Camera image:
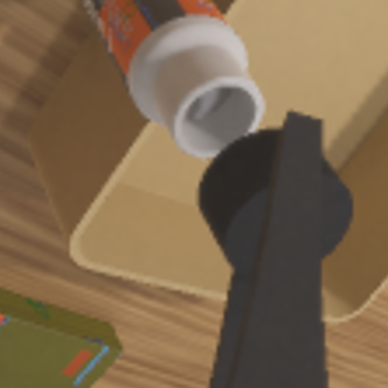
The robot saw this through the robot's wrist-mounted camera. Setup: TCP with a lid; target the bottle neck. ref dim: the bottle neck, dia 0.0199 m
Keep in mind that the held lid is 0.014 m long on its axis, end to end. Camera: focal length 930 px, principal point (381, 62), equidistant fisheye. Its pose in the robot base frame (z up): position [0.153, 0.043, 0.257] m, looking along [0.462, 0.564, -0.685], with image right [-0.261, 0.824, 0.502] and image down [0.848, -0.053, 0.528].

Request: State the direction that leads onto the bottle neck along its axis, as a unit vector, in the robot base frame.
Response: [0.00, 0.00, -1.00]
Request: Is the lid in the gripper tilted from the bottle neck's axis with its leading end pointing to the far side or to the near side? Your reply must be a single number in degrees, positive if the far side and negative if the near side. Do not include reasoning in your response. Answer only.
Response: +2
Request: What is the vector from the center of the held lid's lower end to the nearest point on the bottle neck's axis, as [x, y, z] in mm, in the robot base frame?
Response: [1.0, 0.9, 0.0]
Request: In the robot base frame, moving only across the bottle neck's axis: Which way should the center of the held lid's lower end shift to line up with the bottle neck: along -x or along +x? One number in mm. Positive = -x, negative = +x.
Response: -1.0
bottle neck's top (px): (219, 119)
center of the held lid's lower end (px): (259, 181)
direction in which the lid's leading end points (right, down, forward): [-0.48, -0.52, 0.71]
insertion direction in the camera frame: [-0.50, -0.53, 0.68]
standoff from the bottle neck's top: 21.0 mm
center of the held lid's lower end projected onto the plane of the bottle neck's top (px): (216, 115)
